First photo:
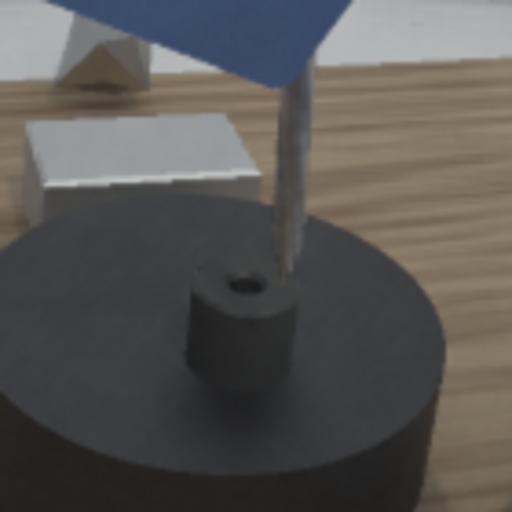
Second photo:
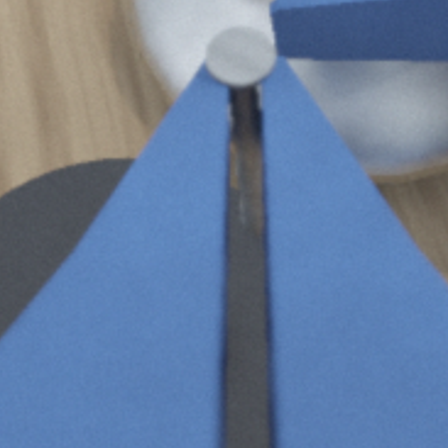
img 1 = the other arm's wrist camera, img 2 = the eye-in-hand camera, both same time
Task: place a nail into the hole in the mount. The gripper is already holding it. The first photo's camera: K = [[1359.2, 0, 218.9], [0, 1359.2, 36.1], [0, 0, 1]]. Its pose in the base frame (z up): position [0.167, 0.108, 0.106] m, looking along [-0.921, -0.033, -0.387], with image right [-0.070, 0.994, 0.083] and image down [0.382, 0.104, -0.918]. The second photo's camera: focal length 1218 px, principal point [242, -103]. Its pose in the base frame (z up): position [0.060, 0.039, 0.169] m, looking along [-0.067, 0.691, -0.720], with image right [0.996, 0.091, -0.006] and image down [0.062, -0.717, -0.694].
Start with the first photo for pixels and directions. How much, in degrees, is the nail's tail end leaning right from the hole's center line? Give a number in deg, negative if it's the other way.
-2
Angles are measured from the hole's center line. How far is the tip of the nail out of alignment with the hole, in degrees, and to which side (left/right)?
2 degrees, right
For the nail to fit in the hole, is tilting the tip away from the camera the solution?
Yes
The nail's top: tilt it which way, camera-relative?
Toward the camera.
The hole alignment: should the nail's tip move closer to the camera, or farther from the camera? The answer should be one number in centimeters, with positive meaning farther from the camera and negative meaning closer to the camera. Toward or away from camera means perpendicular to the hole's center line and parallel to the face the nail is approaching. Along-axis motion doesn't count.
0.97
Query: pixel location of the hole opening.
[246, 282]
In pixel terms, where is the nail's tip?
[283, 283]
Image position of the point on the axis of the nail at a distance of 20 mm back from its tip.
[296, 94]
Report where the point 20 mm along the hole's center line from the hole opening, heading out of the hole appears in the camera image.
[264, 113]
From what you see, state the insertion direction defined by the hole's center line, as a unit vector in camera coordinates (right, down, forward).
[-0.08, 0.92, 0.39]
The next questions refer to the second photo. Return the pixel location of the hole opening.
[175, 281]
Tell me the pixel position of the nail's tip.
[256, 235]
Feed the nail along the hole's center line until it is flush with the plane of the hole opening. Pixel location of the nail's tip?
[256, 261]
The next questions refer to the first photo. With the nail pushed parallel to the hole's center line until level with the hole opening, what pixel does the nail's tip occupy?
[277, 340]
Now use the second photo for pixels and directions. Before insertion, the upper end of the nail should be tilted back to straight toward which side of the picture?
Right
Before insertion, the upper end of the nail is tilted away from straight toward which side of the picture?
Left
